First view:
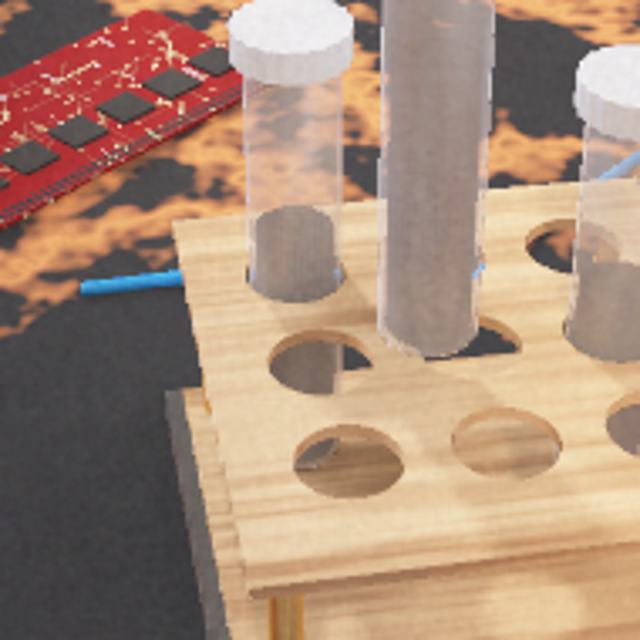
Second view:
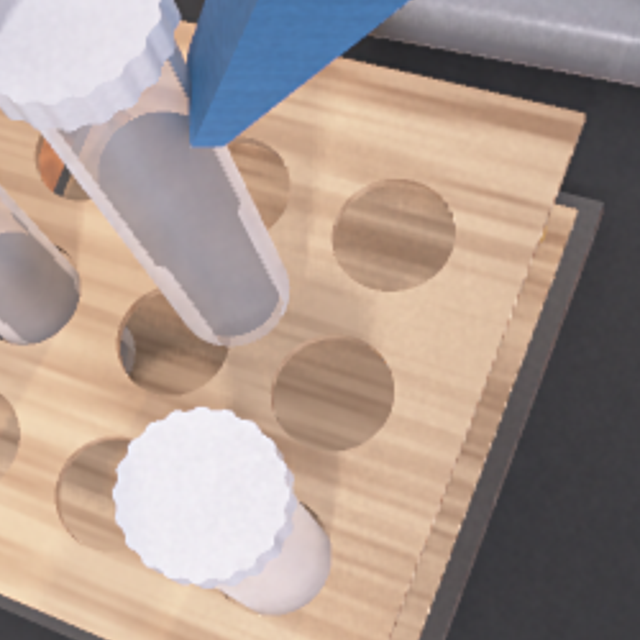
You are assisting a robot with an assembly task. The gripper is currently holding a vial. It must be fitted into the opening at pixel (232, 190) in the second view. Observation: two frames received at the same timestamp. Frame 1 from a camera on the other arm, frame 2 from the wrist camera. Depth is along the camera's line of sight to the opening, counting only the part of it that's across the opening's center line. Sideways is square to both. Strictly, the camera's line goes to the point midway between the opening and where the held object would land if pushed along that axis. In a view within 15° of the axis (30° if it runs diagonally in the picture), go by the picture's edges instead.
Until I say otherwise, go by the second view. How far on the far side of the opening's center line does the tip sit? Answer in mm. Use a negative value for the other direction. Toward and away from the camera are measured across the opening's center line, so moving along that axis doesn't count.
-17
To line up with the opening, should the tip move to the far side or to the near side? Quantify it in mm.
far side, 17 mm
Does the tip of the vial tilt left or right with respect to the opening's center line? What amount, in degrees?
0°
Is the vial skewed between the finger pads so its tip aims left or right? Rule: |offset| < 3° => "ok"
right
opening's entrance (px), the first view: (506, 443)
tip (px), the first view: (427, 329)
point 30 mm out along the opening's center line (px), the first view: (520, 272)
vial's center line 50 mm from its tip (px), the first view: (438, 26)
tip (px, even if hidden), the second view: (234, 294)
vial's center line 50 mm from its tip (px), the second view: (144, 148)
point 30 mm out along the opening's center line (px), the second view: (188, 102)
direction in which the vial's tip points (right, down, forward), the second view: [0.35, 0.26, 0.90]
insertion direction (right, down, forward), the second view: [0.35, 0.26, 0.90]
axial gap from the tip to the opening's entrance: 9 mm
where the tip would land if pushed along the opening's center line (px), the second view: (246, 314)
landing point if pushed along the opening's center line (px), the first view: (425, 378)
